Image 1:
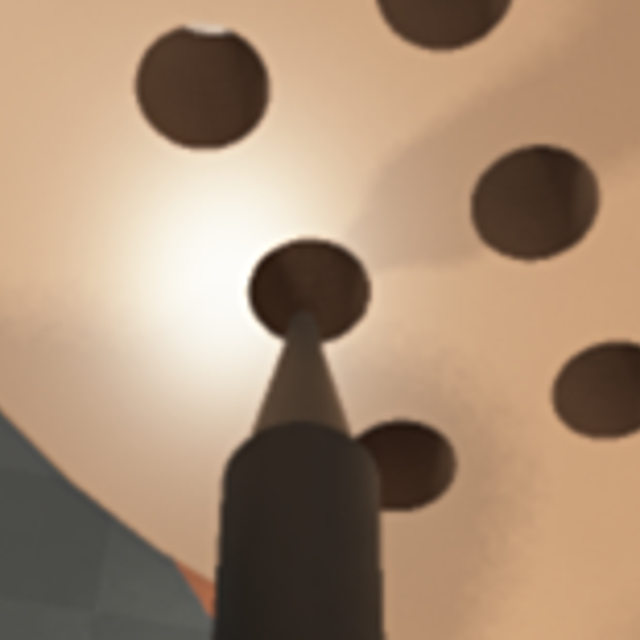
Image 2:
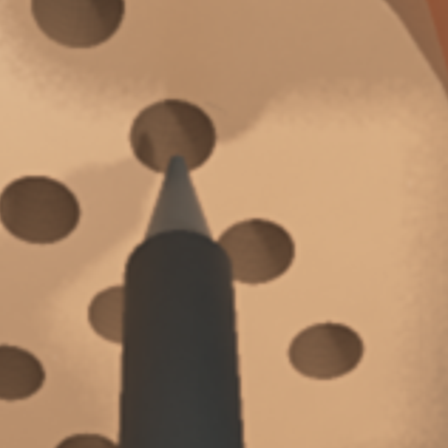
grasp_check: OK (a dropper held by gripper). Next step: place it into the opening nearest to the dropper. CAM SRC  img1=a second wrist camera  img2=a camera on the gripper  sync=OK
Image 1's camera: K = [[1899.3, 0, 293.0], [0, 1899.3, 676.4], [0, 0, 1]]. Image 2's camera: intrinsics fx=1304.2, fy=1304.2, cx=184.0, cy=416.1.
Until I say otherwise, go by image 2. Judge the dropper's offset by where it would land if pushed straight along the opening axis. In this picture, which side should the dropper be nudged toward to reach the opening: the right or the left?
It should be nudged toward the left.
